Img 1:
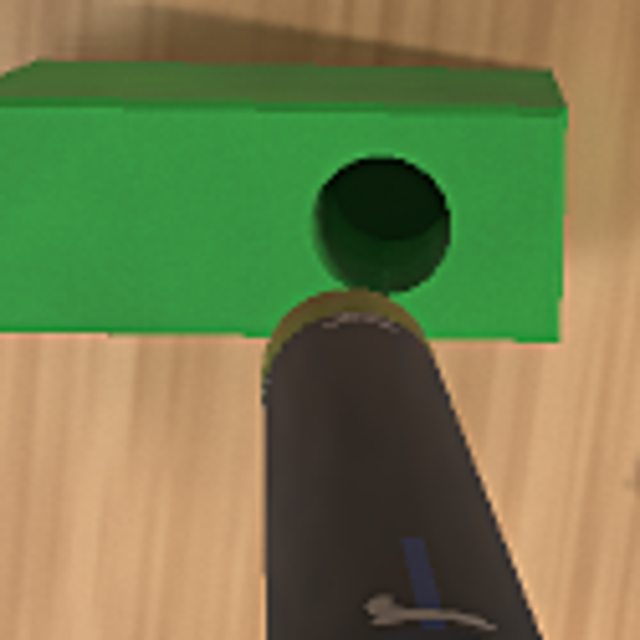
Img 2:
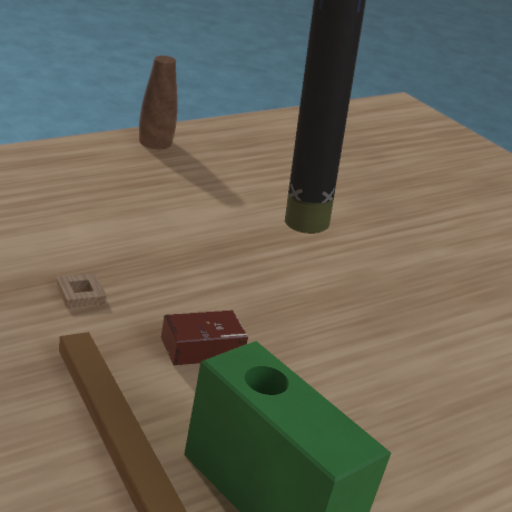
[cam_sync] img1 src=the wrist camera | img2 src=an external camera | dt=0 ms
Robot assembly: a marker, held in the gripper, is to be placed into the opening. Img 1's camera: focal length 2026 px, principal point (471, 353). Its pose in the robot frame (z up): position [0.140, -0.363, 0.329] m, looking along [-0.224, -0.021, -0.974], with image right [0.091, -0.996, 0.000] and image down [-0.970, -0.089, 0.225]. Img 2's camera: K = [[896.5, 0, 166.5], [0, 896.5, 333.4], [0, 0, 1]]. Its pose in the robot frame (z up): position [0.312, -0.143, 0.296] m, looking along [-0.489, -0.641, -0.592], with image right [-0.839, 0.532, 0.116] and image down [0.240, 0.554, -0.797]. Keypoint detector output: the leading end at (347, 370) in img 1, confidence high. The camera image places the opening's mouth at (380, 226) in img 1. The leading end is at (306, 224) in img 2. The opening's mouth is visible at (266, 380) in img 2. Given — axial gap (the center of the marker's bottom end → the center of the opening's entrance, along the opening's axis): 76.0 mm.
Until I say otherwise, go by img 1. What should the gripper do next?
Swing the marker's tail end 5.9° to the left, pivoting on its leading end. Move the marker 2 mm toward the top of the picture. Then push it straight in.
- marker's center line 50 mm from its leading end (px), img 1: (377, 523)
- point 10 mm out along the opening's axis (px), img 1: (377, 239)
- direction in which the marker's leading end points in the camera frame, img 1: [-0.10, -0.22, 0.97]
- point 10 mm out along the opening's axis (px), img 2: (271, 362)
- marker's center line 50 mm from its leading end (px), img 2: (325, 94)
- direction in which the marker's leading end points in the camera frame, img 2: [-0.05, 0.85, 0.53]
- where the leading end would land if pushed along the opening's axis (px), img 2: (269, 378)
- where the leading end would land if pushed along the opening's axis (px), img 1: (381, 239)
